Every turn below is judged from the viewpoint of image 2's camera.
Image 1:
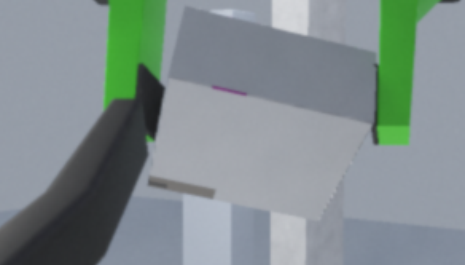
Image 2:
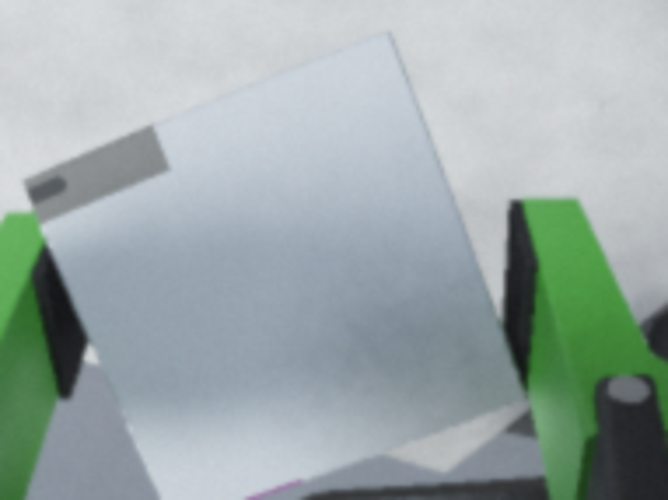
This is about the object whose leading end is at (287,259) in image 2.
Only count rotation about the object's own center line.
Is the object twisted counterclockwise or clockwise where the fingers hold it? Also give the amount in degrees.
20° counterclockwise

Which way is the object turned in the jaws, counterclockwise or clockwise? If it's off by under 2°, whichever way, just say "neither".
Counterclockwise

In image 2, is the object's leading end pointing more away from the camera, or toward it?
Away
